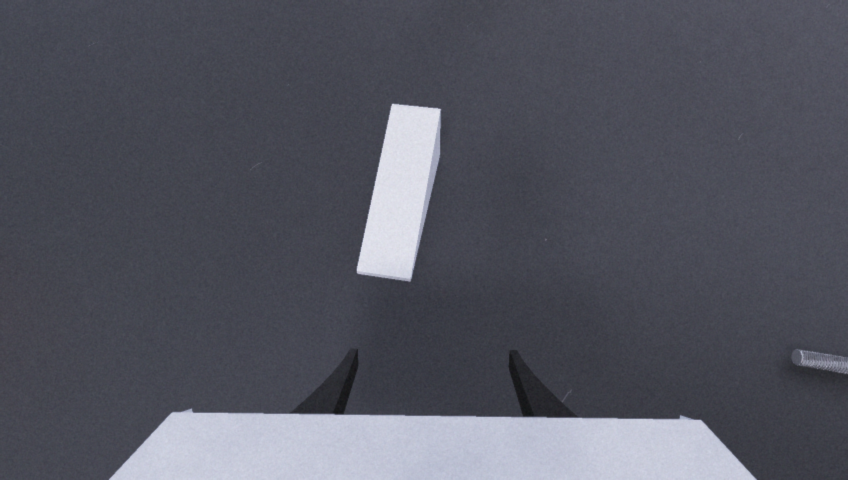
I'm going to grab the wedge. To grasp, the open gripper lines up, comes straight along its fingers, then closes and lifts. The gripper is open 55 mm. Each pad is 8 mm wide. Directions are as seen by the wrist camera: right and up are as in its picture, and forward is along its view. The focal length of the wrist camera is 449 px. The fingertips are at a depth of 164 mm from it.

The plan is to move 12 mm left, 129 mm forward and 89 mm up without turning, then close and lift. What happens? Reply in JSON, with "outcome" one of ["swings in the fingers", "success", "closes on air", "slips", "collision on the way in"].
{"outcome": "success"}
